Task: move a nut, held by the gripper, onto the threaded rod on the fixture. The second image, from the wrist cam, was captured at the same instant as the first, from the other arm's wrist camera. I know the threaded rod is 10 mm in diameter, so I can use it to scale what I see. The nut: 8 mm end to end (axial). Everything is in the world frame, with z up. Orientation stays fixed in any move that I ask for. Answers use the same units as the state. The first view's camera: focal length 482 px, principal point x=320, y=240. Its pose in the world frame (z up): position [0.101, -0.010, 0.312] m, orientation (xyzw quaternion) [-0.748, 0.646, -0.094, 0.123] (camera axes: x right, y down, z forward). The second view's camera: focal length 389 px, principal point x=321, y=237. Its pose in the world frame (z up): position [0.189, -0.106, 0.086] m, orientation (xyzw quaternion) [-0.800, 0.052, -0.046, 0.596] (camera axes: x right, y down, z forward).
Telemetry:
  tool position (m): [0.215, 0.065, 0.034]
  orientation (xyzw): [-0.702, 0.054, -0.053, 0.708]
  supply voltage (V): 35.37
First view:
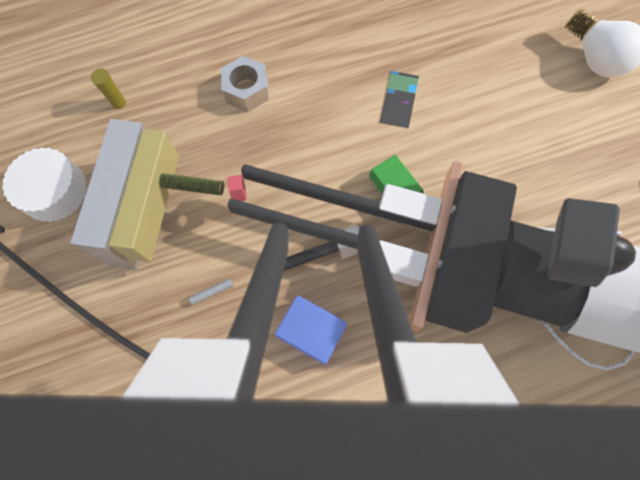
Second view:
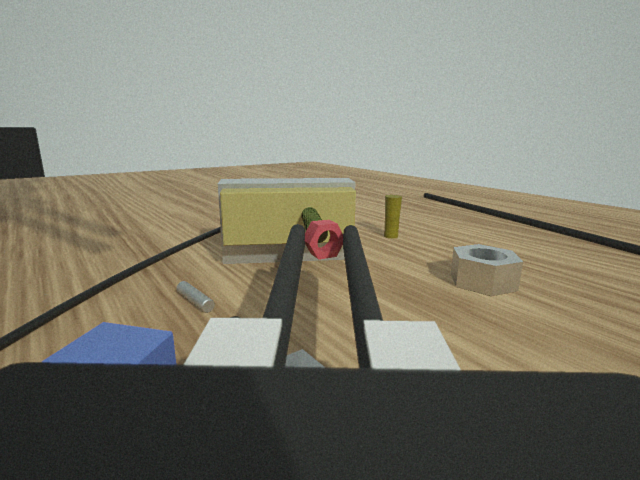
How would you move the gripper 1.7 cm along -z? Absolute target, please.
[0.215, 0.065, 0.017]
